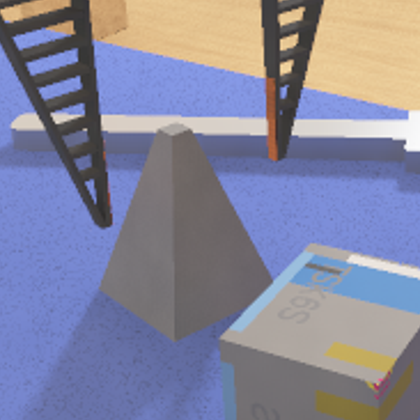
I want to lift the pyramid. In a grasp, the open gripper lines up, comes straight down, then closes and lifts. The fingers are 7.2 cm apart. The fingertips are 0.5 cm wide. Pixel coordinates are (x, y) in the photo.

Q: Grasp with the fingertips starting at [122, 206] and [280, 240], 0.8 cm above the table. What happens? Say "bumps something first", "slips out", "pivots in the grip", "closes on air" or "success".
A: closes on air
